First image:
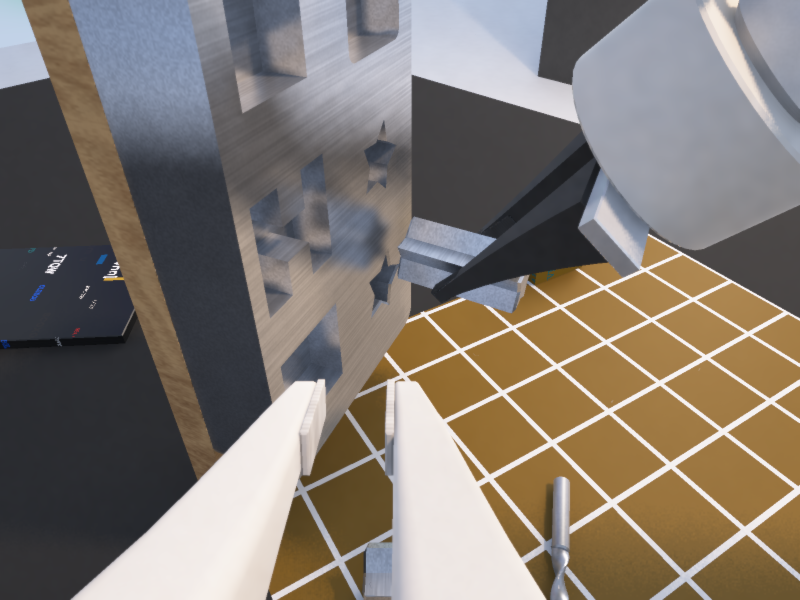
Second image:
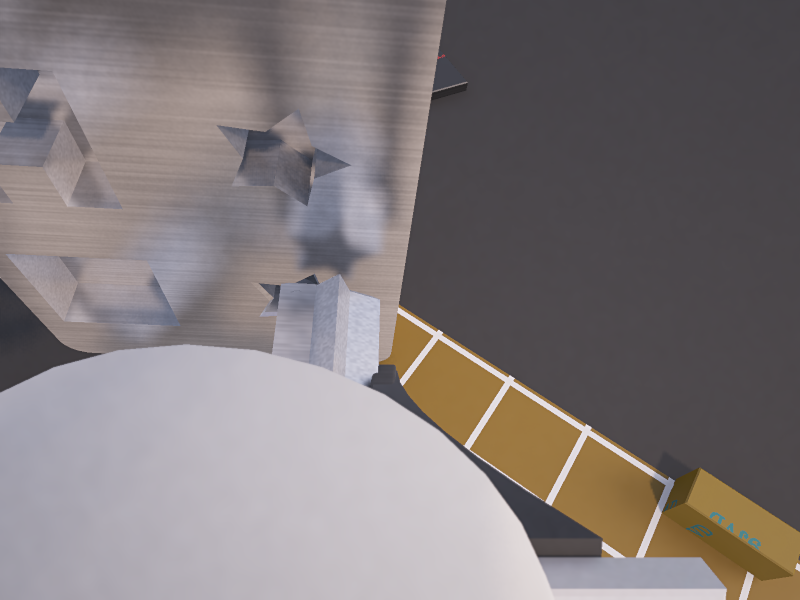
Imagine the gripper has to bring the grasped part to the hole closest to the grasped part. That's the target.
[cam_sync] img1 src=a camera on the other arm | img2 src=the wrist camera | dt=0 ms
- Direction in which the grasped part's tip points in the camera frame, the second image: [0.01, -0.88, 0.48]
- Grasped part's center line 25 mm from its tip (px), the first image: (460, 262)
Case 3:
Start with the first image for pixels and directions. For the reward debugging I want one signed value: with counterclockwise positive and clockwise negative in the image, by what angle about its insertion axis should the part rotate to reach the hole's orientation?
-5°
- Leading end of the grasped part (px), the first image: (406, 247)
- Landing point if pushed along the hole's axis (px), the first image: (392, 243)
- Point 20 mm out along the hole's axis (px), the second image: (293, 360)
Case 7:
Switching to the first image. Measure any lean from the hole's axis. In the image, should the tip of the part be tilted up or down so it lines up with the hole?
down
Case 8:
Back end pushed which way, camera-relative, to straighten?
Toward the camera.
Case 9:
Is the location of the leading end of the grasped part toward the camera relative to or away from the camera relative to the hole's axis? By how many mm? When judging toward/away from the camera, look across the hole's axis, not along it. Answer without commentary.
1.9 mm toward
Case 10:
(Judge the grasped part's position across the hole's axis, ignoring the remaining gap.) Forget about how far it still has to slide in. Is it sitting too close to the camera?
Yes
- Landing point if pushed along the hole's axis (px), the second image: (330, 275)
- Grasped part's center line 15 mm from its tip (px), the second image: (324, 344)
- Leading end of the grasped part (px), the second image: (328, 296)
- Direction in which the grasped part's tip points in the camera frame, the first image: [-0.91, -0.29, 0.31]
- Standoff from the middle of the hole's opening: 7.0 mm
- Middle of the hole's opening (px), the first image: (383, 283)
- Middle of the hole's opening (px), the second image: (300, 302)
